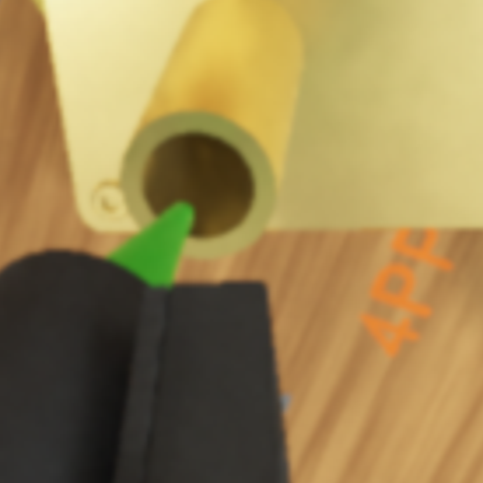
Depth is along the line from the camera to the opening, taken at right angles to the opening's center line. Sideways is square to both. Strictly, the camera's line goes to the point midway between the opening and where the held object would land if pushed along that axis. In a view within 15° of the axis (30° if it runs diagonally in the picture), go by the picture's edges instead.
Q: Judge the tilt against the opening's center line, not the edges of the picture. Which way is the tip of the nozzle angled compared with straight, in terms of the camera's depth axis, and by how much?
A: Toward the camera, 4°

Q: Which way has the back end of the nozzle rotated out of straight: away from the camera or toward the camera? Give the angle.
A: Away from the camera, 4°

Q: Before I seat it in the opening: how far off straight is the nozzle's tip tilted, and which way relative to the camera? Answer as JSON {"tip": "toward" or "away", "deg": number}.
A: {"tip": "toward", "deg": 4}

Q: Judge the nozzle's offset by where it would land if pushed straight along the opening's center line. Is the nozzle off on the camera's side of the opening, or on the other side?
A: the camera's side

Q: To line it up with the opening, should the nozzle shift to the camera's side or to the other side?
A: the other side

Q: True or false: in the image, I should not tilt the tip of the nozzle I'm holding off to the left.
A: False
